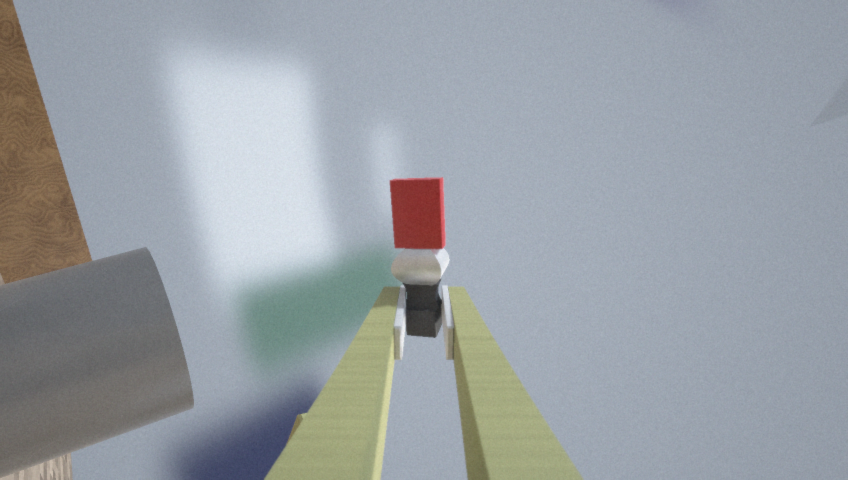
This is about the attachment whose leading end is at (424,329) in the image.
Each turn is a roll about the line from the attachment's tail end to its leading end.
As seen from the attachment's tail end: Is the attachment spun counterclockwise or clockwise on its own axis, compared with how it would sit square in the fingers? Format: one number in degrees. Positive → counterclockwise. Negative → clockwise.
-15
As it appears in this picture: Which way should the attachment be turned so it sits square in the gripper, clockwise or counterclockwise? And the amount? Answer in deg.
Counterclockwise, 15 deg
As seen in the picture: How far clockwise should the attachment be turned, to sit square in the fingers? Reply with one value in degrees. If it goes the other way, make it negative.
-15
